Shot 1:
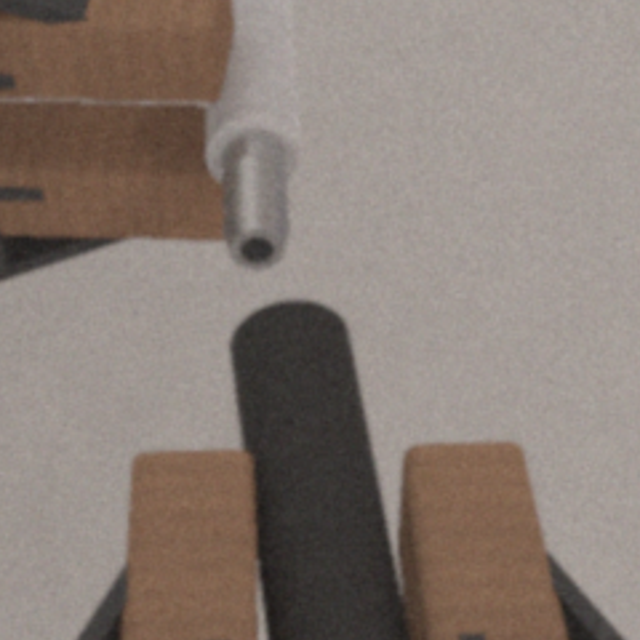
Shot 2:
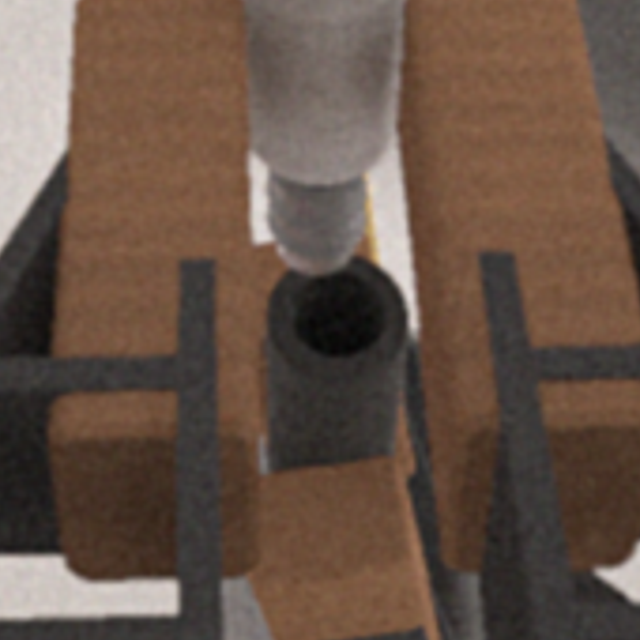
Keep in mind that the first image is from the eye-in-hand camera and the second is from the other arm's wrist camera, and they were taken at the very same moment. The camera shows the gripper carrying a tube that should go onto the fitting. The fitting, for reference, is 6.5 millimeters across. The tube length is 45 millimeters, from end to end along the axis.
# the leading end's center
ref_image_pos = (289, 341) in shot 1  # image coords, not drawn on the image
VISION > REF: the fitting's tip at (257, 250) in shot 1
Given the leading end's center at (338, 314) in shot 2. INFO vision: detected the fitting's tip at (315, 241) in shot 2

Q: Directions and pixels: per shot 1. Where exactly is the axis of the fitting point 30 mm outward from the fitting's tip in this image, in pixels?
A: (266, 508)
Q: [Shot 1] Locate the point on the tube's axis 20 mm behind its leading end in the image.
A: (319, 526)
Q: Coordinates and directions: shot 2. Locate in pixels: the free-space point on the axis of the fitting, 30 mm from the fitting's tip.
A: (310, 452)
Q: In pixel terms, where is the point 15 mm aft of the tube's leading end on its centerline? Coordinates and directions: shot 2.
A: (333, 399)
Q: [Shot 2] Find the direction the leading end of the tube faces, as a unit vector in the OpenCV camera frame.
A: [-0.01, -0.56, -0.83]
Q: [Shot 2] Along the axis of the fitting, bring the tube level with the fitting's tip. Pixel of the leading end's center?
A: (342, 208)
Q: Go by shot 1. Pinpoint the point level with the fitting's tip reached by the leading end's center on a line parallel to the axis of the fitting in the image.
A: (283, 232)
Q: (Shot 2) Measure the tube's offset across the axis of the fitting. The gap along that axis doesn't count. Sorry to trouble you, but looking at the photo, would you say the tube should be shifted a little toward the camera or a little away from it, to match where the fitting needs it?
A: toward
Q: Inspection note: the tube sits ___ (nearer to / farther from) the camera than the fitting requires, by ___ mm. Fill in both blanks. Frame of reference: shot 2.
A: Farther from, 2.7 mm
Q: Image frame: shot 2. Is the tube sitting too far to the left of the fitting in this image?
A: No
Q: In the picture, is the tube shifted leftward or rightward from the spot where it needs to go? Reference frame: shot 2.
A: It's shifted rightward.
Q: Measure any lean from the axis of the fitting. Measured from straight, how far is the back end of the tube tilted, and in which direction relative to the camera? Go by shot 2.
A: 5°, away from the camera
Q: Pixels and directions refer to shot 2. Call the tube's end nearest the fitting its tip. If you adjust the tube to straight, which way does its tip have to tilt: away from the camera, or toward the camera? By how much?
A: Away from the camera, 5 degrees
